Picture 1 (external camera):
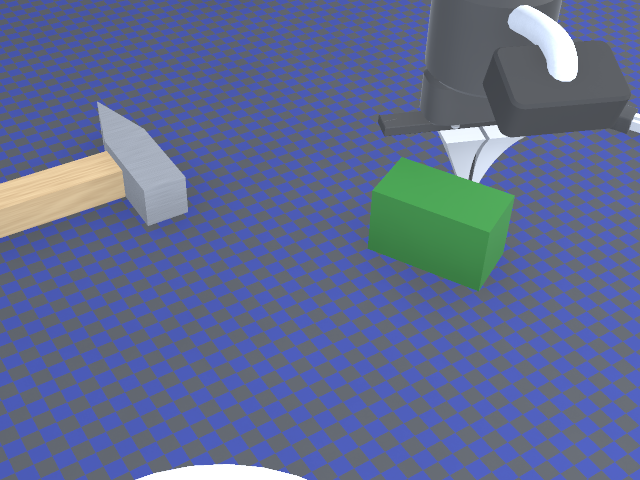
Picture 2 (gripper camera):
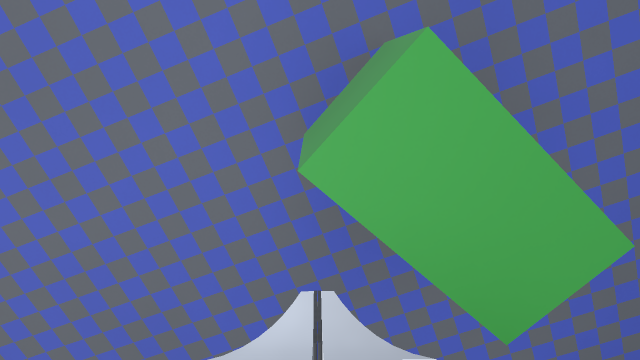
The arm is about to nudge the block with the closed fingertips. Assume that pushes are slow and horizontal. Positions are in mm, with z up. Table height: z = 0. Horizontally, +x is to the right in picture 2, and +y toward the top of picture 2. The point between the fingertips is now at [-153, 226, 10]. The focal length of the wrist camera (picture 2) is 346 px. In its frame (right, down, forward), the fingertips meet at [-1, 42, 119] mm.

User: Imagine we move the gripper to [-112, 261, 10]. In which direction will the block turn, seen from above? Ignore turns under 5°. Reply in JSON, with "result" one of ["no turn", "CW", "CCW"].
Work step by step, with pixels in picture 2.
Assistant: The push goes from [317, 300] to [448, 208].
In picture 2, it goes mostly right.
The center of mass is at [440, 180]. Projected to the push's height, it's at [427, 168].
The push's line passes below the center of mass.
Pushing right, below the center of mass, turns it counterclockwise.
Answer: {"result": "CCW"}
